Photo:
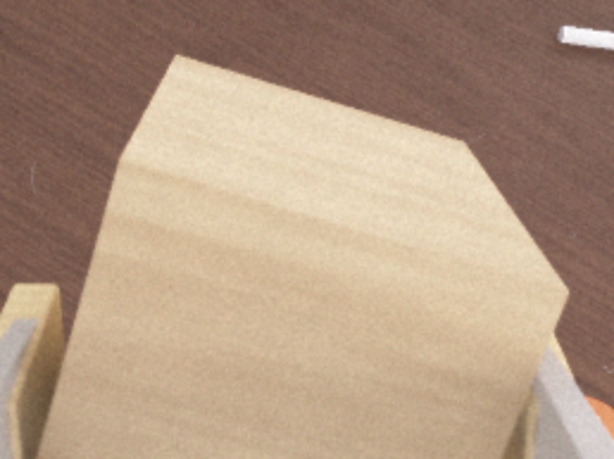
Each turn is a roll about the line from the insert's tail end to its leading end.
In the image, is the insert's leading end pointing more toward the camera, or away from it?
Away
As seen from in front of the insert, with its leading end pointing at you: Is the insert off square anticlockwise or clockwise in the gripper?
Anticlockwise
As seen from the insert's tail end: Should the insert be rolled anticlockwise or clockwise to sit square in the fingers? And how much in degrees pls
17° anticlockwise
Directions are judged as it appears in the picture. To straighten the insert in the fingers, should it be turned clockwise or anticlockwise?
Anticlockwise
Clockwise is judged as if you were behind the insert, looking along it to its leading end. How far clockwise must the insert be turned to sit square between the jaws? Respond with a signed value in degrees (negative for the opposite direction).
-17
